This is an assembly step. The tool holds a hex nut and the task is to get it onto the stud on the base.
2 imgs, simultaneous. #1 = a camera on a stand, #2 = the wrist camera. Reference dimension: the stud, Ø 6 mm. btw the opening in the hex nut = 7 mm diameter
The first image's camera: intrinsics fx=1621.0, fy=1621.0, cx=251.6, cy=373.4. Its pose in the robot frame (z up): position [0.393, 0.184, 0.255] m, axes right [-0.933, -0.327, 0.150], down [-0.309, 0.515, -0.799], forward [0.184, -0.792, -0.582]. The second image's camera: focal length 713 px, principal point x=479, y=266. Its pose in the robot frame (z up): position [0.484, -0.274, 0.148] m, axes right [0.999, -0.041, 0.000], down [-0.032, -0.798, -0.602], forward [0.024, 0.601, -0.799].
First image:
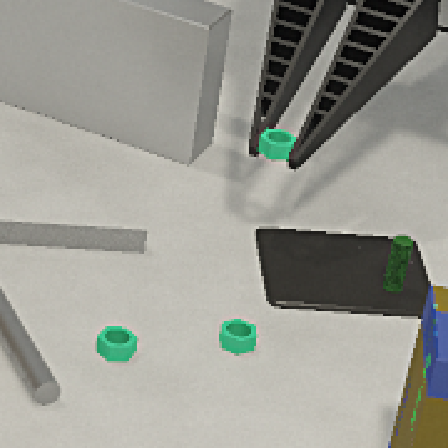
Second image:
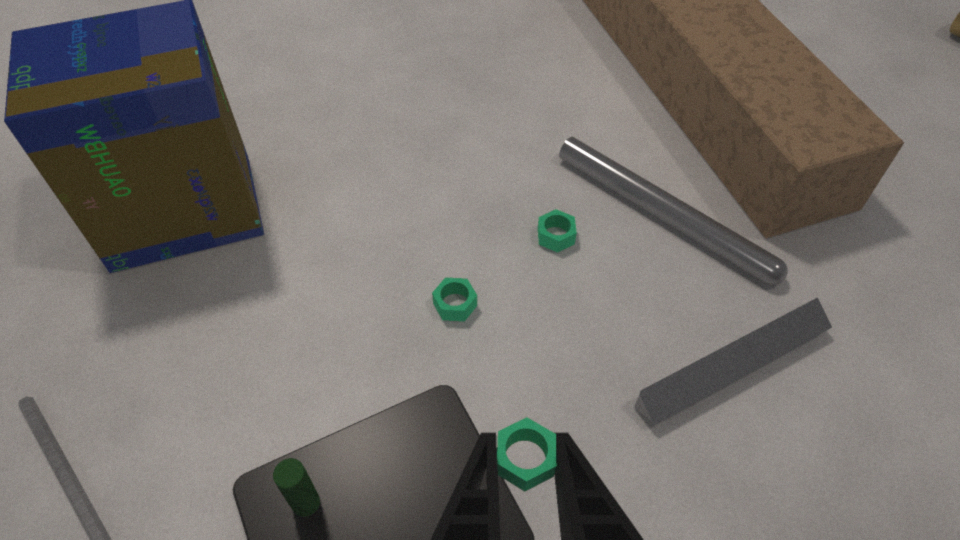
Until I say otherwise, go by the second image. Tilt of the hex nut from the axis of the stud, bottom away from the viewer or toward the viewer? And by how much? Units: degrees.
0°
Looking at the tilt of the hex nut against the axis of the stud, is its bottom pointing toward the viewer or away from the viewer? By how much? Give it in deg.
0°
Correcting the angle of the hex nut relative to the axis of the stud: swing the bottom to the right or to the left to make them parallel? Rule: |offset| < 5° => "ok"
ok
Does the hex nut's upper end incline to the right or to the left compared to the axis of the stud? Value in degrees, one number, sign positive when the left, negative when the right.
0
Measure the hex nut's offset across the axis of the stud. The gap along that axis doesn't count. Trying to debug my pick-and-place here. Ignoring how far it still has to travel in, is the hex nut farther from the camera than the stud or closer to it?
Closer
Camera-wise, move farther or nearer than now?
Farther
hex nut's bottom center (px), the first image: x=276, y=152
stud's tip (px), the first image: x=403, y=239
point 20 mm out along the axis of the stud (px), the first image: x=418, y=180
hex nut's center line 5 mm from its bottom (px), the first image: x=279, y=137
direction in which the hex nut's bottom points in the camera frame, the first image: [-0.15, 0.80, 0.58]
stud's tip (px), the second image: x=288, y=472
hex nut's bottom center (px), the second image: x=525, y=460
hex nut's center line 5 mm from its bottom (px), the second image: x=526, y=448
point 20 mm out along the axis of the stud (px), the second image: x=262, y=427
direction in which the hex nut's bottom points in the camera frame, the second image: [0.00, 0.60, 0.80]
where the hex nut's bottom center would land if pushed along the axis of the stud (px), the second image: x=521, y=486
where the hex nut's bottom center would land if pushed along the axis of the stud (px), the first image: x=269, y=190
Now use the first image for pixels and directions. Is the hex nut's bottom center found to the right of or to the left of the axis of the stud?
left
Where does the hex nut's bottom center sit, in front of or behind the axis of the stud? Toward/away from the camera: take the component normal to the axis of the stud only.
behind
